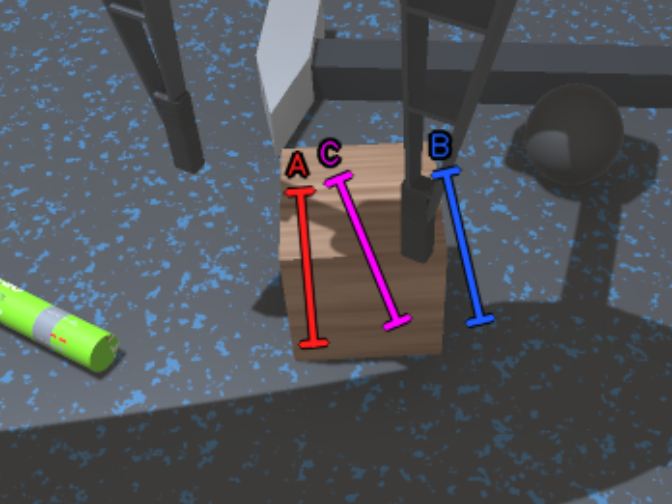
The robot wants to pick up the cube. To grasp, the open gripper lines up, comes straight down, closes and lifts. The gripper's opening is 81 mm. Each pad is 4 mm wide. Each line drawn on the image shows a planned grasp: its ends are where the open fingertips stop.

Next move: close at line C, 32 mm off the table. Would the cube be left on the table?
No.
